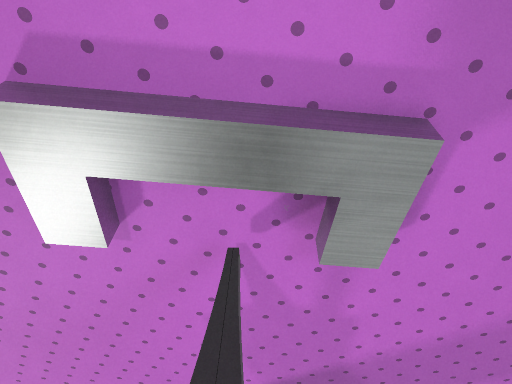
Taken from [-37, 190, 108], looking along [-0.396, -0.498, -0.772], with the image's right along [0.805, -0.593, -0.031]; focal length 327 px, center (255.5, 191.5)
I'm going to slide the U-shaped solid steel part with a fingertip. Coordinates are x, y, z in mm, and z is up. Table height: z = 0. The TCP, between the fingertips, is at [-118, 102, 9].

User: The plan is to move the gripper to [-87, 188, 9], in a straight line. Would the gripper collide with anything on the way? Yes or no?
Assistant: Yes
